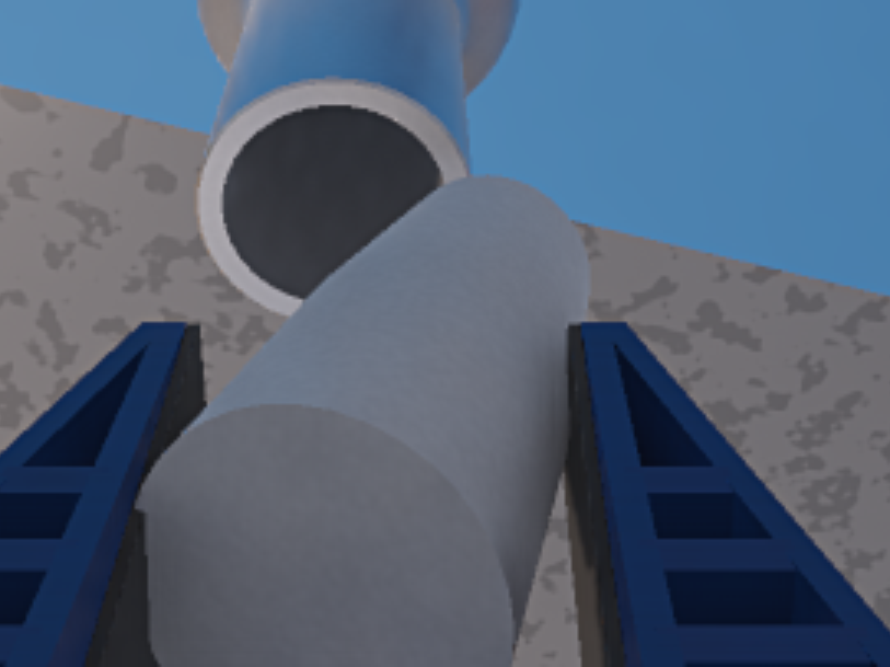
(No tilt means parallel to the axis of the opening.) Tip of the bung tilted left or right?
Right
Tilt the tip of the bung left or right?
Left
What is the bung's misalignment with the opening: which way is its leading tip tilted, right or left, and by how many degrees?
Right, 17.0 degrees
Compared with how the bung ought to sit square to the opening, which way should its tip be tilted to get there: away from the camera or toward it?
Toward it
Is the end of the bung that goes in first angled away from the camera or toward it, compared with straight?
away
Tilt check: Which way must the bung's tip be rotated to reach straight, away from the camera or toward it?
The tip must be rotated 8.3° toward the camera.
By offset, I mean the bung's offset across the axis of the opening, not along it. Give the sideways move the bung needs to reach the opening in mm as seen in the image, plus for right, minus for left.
-15.2 mm
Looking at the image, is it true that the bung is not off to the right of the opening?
No
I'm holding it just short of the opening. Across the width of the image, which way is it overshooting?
To the right.
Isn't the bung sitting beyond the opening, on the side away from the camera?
No
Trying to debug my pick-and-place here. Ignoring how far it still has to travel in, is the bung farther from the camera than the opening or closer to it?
Closer
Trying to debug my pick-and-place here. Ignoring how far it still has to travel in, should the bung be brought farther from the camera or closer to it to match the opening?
Farther
